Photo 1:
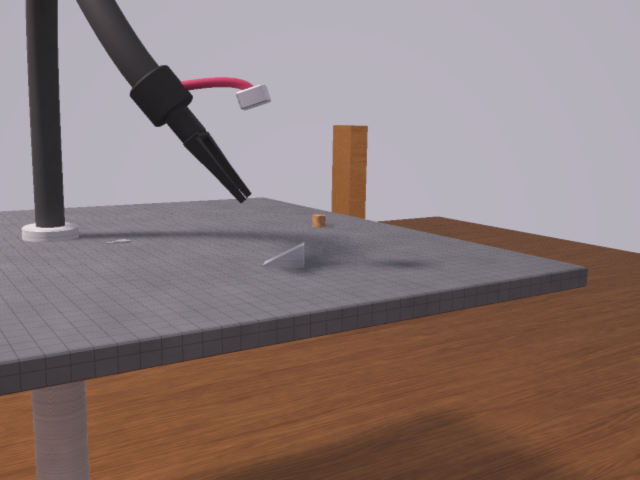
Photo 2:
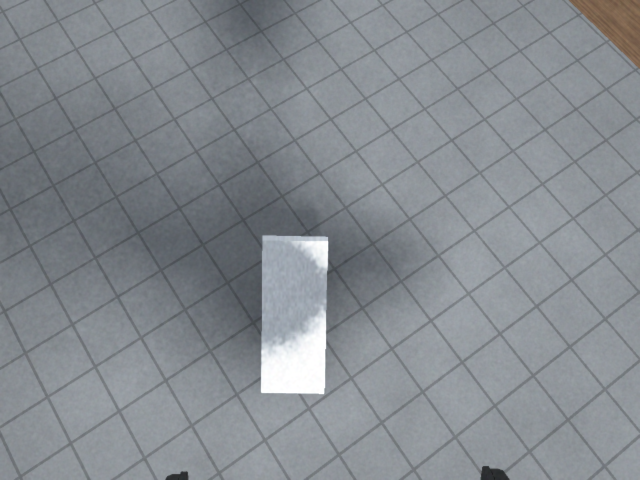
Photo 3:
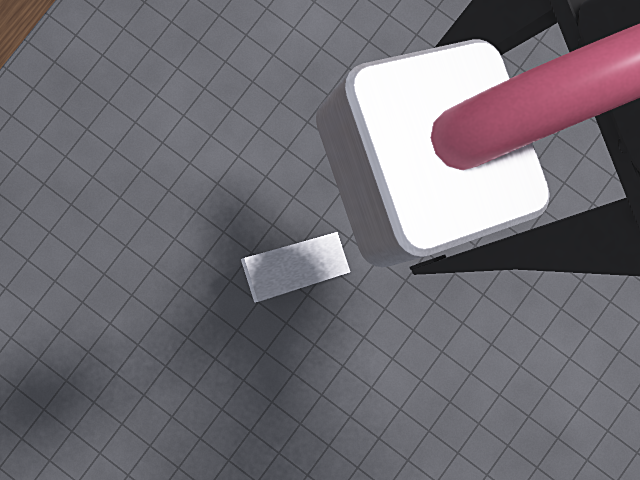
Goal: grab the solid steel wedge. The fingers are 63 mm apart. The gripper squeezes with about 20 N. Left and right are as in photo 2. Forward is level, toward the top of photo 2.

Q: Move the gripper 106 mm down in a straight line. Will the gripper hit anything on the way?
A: Yes
